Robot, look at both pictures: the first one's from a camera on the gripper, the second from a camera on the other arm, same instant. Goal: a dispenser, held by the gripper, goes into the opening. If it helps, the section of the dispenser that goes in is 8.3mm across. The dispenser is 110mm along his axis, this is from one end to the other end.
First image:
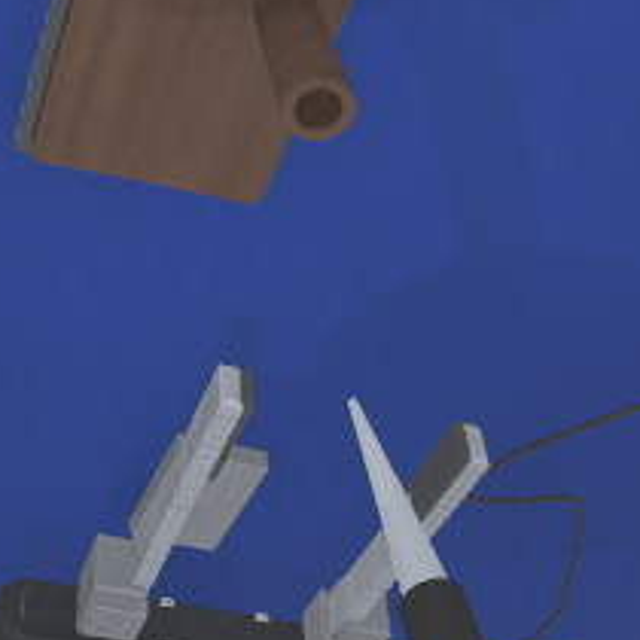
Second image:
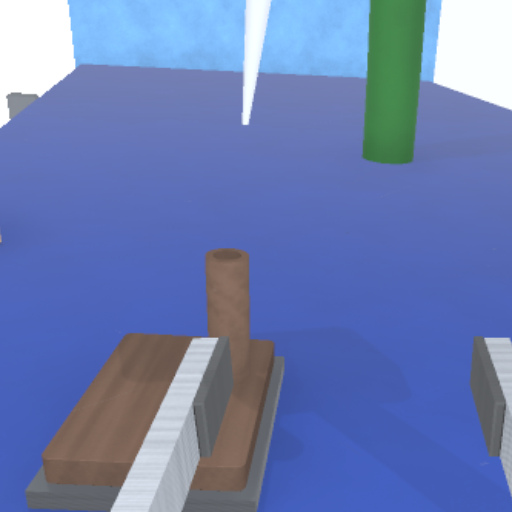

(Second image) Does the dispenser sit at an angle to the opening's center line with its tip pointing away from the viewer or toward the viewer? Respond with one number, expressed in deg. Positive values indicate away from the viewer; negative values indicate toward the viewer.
-1
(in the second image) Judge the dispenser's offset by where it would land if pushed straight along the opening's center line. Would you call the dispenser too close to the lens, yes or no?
Yes
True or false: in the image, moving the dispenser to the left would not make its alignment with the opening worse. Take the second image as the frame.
True
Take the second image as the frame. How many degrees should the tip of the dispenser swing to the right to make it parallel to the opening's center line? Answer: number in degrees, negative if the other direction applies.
7
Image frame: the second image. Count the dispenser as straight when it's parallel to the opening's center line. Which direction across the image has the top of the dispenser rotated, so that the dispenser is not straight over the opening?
Right
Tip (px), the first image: (352,401)
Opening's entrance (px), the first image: (318,109)
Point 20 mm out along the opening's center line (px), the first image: (336,164)
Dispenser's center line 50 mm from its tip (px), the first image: (439,625)
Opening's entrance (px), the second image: (227,255)
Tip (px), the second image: (245,124)
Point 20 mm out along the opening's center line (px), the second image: (225,198)
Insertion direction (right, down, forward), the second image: [-0.07, 0.90, 0.44]
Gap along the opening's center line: 49.2 mm
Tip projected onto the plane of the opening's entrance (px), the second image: (247,291)
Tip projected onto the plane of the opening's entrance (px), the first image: (312,239)
